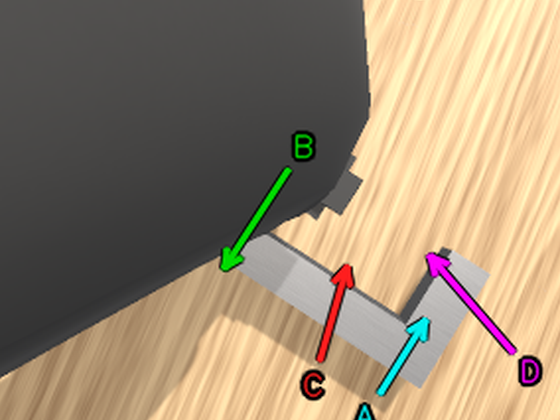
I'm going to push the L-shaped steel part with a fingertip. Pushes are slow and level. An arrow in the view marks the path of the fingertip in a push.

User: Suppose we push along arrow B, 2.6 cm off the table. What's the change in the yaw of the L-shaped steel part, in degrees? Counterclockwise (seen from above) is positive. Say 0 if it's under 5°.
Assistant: 22
